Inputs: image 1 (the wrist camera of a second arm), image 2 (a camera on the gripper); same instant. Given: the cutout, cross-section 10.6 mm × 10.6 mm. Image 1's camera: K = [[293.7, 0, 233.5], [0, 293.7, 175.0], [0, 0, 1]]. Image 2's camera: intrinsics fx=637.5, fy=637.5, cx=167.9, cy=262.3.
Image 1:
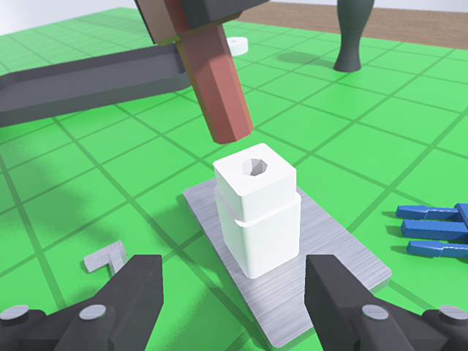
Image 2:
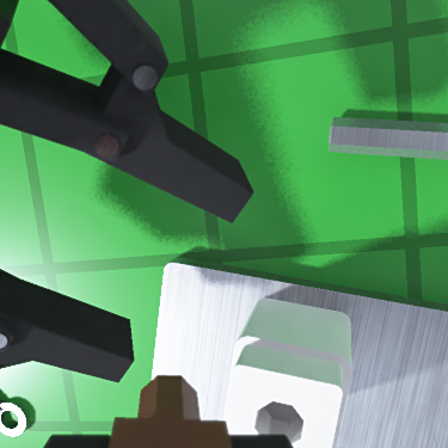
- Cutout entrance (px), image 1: (253, 166)
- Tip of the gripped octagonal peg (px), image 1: (233, 134)
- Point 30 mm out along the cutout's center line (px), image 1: (246, 92)
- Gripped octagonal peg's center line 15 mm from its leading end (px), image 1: (213, 77)
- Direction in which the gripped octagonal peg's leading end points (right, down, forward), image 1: [0.31, 0.84, 0.45]
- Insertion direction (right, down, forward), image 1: [0.11, 0.77, 0.63]
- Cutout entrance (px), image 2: (278, 424)
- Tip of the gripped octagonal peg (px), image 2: (168, 402)
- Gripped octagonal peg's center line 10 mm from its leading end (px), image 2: (168, 424)
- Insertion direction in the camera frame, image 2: [0.26, -0.22, 0.94]
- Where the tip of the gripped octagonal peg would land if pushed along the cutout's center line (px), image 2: (203, 346)
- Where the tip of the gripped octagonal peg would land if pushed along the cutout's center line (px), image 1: (244, 213)
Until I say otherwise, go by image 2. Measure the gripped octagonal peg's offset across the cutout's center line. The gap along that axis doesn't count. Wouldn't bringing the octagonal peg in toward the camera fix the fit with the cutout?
No
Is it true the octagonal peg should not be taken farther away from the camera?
No
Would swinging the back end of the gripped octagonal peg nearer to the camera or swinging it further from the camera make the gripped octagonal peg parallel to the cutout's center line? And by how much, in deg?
8.6 degrees further
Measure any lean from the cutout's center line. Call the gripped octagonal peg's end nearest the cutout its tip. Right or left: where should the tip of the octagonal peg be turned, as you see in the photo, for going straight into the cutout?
right
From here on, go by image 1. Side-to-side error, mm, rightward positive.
-5 mm
